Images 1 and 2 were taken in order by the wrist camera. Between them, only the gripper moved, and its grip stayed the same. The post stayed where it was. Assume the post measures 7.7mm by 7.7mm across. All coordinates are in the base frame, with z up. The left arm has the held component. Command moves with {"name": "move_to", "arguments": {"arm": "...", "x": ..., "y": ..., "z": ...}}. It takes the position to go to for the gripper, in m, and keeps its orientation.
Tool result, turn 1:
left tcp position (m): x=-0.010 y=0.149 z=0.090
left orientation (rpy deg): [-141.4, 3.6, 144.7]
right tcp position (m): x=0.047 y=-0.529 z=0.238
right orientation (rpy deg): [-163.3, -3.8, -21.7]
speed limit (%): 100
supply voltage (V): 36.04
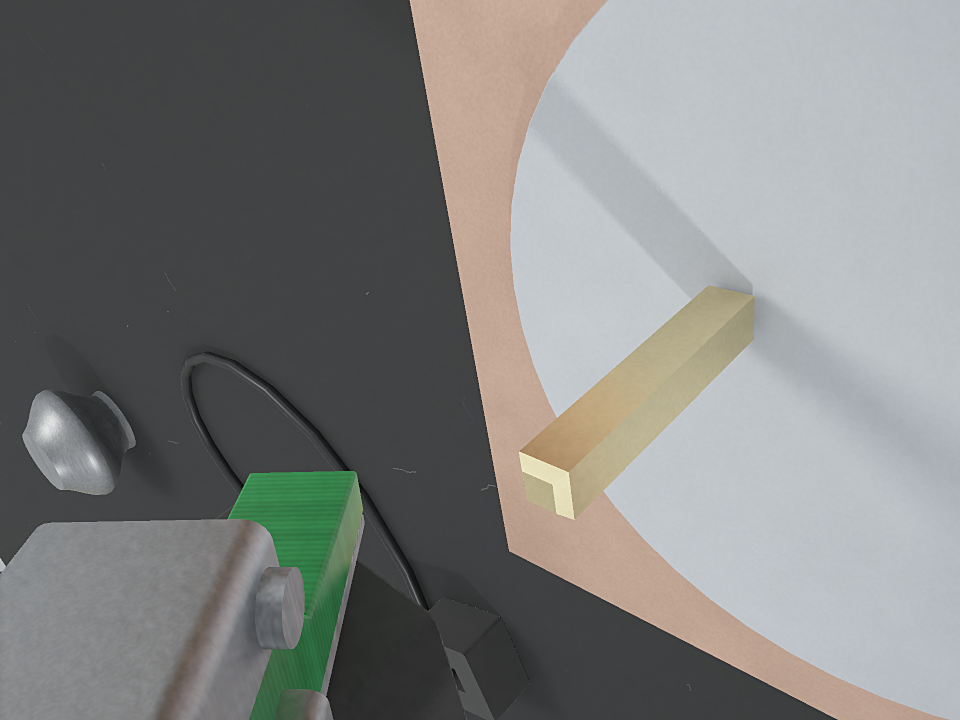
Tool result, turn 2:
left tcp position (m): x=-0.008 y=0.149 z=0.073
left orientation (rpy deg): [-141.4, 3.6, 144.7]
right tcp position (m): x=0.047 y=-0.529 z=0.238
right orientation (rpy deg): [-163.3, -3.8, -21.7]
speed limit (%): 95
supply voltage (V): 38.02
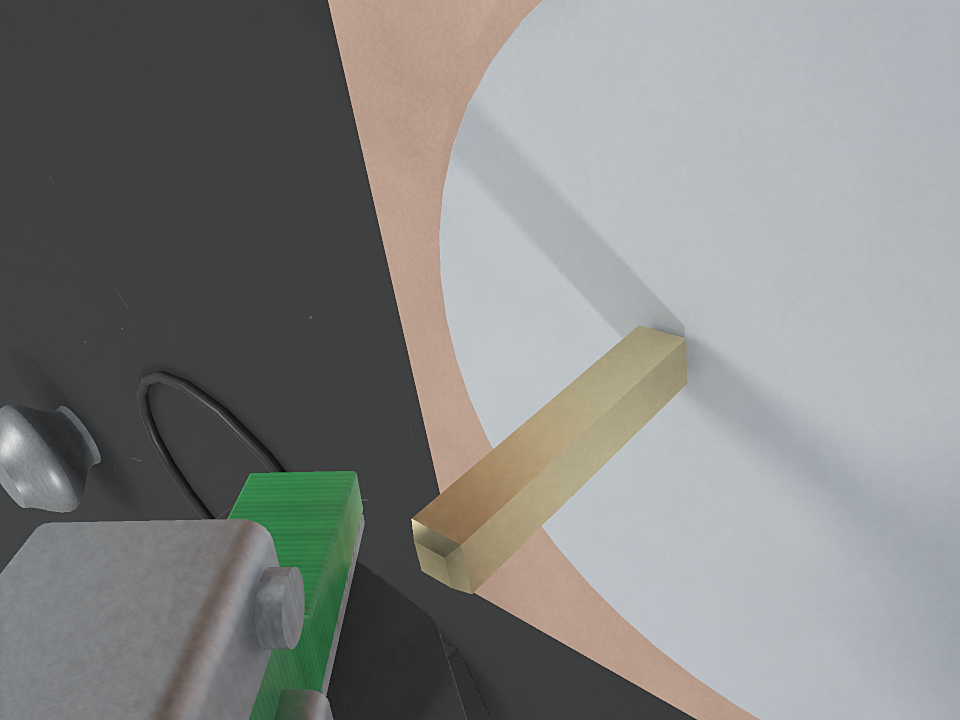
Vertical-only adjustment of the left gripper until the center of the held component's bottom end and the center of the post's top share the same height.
{"name": "move_to", "arguments": {"arm": "left", "x": -0.008, "y": 0.149, "z": 0.063}}
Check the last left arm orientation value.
[-141.4, 3.6, 144.7]
